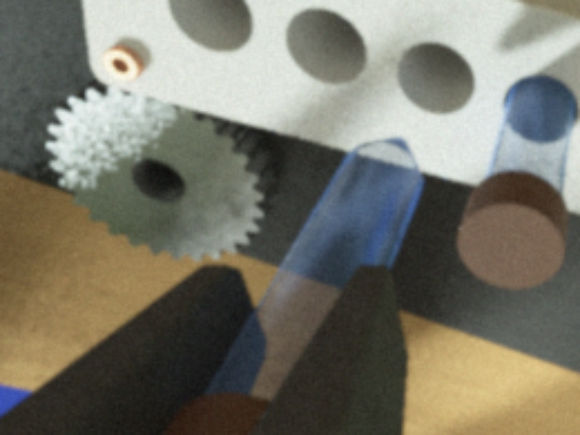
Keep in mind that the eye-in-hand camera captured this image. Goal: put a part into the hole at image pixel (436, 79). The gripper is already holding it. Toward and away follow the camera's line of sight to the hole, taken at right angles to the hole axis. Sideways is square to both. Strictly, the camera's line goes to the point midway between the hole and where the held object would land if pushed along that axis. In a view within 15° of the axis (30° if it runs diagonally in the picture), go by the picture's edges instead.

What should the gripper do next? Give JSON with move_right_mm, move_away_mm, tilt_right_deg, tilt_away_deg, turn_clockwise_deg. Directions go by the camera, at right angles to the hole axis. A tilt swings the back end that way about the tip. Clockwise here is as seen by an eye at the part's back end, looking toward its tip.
{"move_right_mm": 0.8, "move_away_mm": -6.7, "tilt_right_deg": 0, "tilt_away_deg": 3, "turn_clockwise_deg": 0}
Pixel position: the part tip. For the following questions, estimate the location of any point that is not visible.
(399, 144)
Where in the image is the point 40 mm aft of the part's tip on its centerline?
(314, 314)
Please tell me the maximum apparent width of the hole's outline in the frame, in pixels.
82 px
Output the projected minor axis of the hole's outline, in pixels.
69 px
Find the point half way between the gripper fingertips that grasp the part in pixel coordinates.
(312, 307)
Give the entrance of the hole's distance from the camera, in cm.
12.8 cm
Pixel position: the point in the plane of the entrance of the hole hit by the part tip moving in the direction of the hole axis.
(415, 110)
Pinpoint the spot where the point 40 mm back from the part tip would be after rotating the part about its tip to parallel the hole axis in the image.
(311, 325)
